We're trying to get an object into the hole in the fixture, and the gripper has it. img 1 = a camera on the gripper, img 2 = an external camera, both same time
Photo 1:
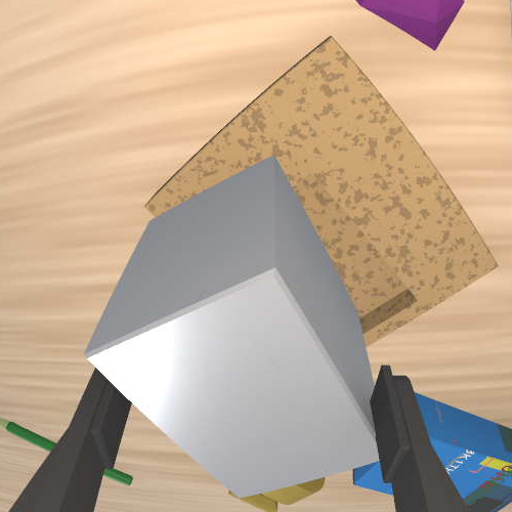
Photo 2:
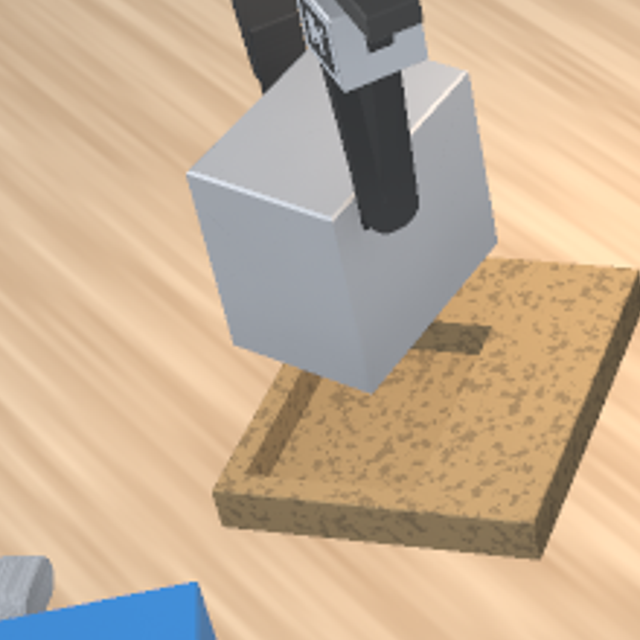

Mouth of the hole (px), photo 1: [319, 276]
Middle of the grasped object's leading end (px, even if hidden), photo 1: [259, 265]
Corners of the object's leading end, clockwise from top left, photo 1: [153, 220], [273, 157], [353, 307], [248, 349]
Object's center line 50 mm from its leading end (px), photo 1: [251, 414]
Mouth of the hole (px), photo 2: [372, 398]
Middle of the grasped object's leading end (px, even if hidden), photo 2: [368, 294]
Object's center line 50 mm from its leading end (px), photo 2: [330, 122]
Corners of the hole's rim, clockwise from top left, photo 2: [333, 312], [492, 326], [414, 491], [244, 474]
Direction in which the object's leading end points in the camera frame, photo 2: [0.03, 0.73, 0.68]
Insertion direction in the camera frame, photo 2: [0.07, 0.78, 0.62]
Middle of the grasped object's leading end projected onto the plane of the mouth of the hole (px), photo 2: [379, 340]
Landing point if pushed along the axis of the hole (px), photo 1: [264, 243]

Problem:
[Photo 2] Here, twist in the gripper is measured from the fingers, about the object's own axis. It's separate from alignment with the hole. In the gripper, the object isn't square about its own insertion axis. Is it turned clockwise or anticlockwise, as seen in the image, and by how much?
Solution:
anticlockwise, 31°

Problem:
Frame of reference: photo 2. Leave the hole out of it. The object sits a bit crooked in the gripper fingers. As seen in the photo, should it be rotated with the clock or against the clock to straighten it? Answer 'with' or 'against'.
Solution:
with

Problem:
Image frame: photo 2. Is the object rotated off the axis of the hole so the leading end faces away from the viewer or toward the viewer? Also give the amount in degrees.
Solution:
Away, 5°

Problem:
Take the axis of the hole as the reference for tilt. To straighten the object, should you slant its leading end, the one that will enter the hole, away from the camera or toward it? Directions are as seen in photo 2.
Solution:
toward

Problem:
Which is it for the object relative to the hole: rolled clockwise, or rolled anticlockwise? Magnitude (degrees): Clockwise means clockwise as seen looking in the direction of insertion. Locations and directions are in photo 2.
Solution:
Clockwise, 14°

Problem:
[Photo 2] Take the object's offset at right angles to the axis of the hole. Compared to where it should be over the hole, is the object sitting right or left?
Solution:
right

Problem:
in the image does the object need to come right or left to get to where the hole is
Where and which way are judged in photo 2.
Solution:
left

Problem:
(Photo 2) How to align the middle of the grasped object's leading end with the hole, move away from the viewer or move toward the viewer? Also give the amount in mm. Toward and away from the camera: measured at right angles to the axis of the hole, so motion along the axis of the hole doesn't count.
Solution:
Toward, 18.9 mm

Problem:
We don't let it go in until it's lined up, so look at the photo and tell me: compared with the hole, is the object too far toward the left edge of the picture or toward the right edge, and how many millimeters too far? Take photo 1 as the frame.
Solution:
Toward the left edge, 17.0 mm

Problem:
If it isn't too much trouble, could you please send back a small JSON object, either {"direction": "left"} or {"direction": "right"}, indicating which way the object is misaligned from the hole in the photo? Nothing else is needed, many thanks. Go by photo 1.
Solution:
{"direction": "left"}
